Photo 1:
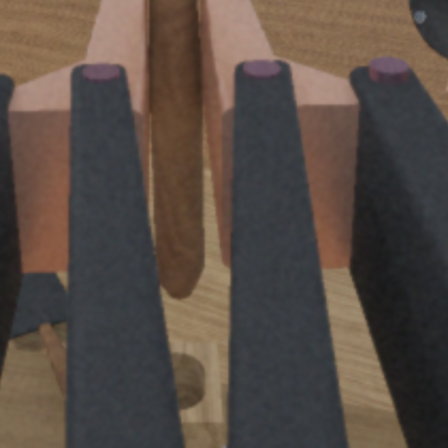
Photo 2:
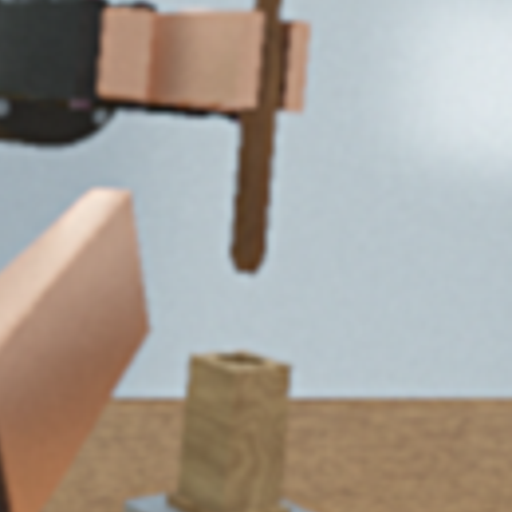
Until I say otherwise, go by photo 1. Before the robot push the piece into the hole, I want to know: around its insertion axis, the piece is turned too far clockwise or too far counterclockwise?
Too far clockwise

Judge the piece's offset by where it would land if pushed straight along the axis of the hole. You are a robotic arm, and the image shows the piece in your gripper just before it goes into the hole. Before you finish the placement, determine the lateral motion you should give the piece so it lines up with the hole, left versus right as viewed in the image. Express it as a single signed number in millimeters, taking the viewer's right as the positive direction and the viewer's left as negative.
-1.4 mm

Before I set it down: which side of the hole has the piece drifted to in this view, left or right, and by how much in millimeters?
Right, 1.4 millimeters

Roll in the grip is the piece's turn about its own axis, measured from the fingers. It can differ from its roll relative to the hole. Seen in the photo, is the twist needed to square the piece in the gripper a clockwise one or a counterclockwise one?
It's a counterclockwise twist.

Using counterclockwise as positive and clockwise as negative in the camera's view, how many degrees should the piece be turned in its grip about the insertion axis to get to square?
+18°

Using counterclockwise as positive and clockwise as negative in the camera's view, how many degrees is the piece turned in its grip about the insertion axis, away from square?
-18°

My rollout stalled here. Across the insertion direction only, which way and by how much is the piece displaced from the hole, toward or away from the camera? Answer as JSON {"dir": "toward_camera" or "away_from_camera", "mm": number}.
{"dir": "away_from_camera", "mm": 1.1}

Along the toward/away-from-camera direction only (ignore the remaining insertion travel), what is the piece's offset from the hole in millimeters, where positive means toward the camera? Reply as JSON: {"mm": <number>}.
{"mm": -1.1}

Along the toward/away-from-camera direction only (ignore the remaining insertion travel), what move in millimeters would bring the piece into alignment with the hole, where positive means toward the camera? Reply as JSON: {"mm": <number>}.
{"mm": 1.1}
